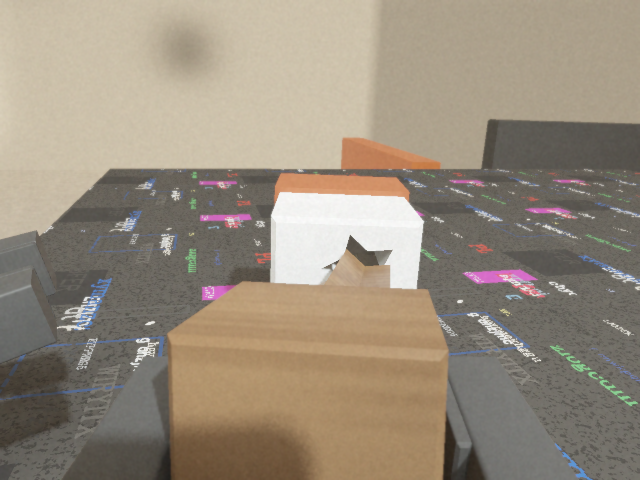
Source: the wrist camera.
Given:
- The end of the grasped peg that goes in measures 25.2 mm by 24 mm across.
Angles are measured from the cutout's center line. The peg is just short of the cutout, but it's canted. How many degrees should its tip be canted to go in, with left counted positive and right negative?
+6°
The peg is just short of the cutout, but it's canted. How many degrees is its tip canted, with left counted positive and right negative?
-6°
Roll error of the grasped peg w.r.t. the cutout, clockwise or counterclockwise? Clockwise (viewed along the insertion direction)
counterclockwise
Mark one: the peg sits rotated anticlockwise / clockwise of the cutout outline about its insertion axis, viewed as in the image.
anticlockwise
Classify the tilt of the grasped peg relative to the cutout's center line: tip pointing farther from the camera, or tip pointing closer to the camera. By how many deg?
farther, 12 degrees
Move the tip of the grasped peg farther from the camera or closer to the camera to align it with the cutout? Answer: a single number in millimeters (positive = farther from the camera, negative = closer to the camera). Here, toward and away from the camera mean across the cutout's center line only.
-3.6
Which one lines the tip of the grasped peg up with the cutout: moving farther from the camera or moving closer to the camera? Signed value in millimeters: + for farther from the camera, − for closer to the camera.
-3.6
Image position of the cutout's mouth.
(359, 270)
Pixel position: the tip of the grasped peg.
(357, 286)
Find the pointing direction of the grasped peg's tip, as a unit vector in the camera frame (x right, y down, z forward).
[0.14, -0.12, 0.98]
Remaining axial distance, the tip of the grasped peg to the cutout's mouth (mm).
5.0 mm
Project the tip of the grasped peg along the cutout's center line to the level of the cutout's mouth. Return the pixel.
(356, 280)
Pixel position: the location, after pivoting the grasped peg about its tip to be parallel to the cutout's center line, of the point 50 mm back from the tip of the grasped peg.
(374, 366)
